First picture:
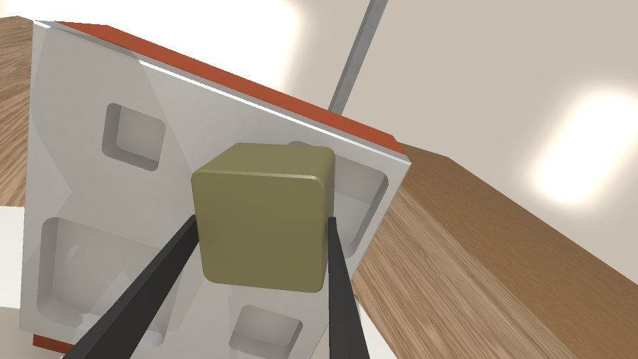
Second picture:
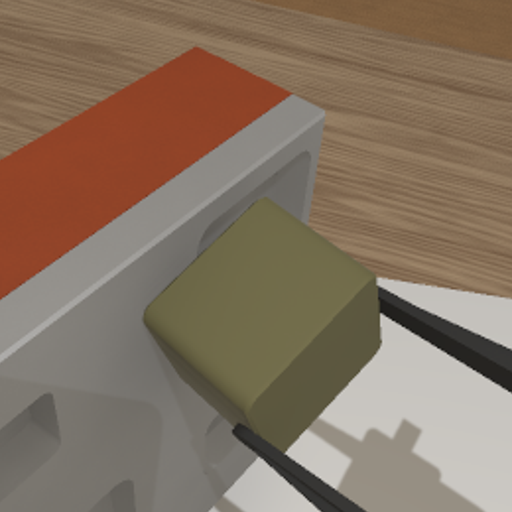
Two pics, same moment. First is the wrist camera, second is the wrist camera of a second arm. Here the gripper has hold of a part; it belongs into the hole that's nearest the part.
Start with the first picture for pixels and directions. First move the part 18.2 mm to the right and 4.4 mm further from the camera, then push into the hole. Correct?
No. Tilt the part's back end 6.8° to the right, pivoting on its leading end. Turn it 20.3° clockwise, as seen from its back end. Then make that move, and push it straight in.
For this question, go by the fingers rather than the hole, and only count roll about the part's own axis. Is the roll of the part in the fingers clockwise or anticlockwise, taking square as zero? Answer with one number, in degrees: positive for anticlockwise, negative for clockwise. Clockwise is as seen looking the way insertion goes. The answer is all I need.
-0.1
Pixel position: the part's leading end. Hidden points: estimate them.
(283, 193)
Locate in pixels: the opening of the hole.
(321, 204)
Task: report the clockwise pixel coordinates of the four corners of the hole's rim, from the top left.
(287, 136), (393, 175), (350, 262), (254, 230)
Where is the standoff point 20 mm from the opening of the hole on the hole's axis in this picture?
(320, 225)
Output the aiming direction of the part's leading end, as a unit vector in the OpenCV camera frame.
[0.13, -0.35, 0.93]
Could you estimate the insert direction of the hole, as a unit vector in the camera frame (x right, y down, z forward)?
[0.02, -0.38, 0.93]
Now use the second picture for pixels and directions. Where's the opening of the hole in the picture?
(252, 252)
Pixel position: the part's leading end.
(221, 291)
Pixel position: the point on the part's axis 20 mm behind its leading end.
(272, 333)
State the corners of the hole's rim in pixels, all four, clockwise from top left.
(197, 233), (313, 142), (294, 266), (194, 357)
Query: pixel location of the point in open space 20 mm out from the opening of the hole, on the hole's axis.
(307, 285)
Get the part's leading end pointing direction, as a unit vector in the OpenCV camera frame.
[-0.70, -0.55, 0.45]
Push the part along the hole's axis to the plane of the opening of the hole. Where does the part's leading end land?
(212, 286)
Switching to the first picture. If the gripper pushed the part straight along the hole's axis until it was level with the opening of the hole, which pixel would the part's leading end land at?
(284, 190)
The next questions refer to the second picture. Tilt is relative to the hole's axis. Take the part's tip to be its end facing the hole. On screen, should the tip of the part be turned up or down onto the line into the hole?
down
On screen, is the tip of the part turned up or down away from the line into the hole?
up
